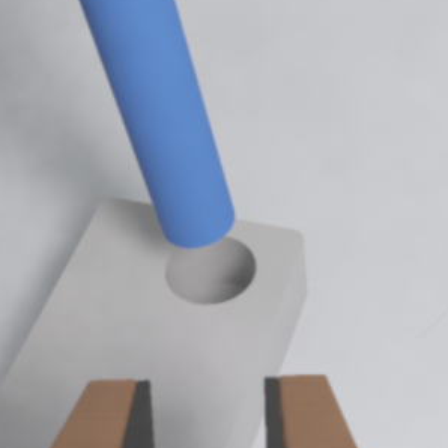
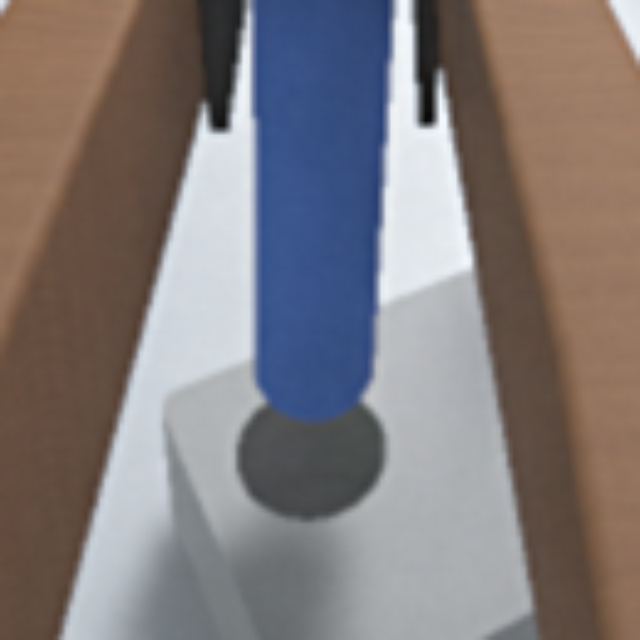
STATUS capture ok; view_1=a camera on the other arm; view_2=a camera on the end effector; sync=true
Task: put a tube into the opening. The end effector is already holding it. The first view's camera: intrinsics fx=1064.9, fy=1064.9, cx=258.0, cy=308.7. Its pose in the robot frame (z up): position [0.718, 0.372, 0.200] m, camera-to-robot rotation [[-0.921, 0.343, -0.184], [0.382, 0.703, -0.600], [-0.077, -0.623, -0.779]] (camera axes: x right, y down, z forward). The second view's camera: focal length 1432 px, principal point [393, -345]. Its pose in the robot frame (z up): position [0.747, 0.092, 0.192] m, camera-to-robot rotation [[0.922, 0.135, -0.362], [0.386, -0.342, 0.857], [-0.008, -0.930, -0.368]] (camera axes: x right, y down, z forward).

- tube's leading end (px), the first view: [198, 221]
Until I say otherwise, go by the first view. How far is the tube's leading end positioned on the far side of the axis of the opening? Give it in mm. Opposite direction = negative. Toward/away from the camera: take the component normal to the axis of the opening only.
-0.2
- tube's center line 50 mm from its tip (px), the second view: [322, 78]
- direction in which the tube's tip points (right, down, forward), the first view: [0.18, 0.64, 0.75]
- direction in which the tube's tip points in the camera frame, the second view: [-0.04, 0.89, 0.46]
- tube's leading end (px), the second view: [313, 363]
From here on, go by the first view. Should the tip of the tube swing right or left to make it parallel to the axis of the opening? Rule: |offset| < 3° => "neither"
left
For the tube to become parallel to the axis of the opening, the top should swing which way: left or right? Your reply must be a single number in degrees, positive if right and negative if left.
6
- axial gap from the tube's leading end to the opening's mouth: 16.1 mm
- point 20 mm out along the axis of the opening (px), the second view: [307, 339]
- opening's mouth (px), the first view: [210, 269]
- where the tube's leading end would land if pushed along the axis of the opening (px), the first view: [207, 270]
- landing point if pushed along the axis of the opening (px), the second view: [317, 452]
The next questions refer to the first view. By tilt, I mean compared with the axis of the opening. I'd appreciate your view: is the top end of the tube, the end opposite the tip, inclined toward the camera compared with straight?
No
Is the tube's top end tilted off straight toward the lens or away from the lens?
Away from the lens, 3 degrees.
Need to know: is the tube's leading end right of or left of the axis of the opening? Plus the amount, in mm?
left, 0.8 mm
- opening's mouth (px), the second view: [311, 450]
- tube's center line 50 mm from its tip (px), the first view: [135, 24]
